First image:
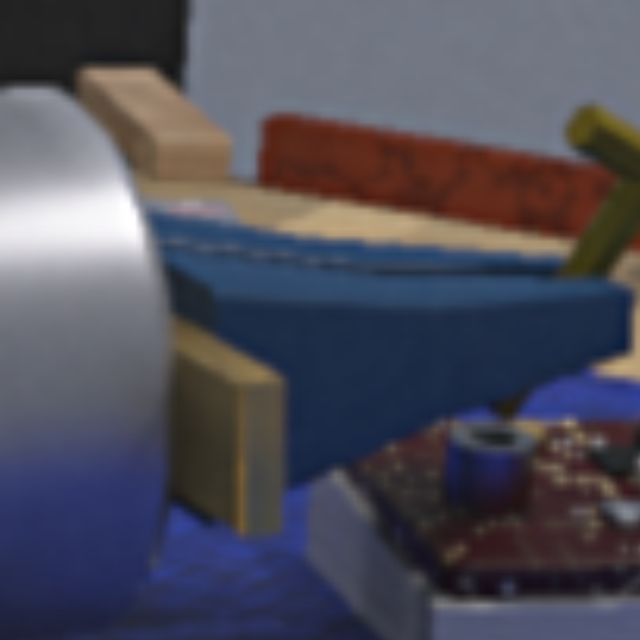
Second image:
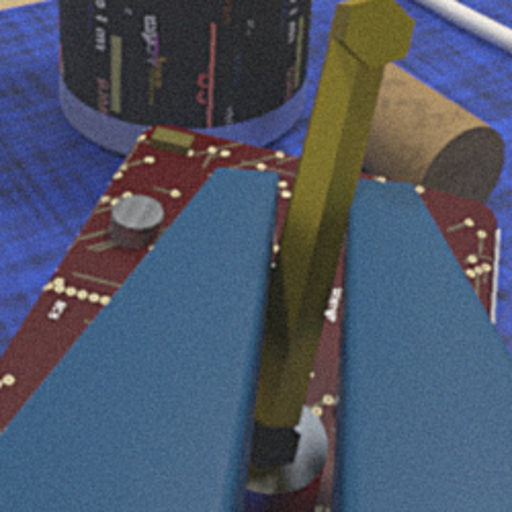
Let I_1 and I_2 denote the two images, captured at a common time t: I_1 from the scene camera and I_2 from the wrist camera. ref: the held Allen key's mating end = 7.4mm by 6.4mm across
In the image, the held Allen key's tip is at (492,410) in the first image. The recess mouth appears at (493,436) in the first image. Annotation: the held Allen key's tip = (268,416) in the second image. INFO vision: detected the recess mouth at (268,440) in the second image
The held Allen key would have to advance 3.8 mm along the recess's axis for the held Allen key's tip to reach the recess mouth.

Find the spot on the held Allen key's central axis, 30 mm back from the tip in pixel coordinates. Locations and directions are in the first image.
(606,239)
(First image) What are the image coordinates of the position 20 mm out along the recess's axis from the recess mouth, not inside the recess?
(508,305)
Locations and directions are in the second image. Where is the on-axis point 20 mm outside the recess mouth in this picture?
(296,296)
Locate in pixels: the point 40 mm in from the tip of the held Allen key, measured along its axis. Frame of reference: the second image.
(357,48)
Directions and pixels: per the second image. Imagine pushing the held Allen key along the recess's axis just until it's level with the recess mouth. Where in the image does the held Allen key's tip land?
(263,442)
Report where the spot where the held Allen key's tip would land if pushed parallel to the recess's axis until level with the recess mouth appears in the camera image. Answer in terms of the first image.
(489,435)
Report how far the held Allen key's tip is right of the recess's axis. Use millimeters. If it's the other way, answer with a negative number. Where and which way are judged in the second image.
-0.5
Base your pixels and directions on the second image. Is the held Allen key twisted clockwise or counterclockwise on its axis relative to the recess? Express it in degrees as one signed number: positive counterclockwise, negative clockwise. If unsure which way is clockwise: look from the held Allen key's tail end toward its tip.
10
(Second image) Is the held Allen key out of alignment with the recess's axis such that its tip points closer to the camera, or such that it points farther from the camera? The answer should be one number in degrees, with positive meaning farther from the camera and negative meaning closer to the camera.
-28
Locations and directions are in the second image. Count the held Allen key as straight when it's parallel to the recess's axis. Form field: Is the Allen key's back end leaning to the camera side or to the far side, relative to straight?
The back end leans 28° to the far side.
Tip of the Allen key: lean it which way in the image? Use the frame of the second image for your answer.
Right
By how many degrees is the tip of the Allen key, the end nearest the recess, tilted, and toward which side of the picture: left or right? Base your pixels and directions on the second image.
3° to the left
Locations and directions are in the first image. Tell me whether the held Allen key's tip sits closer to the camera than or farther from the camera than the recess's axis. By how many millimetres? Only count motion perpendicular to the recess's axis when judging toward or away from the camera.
farther, 0.3 mm
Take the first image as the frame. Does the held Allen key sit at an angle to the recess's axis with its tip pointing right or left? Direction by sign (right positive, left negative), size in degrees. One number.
-27
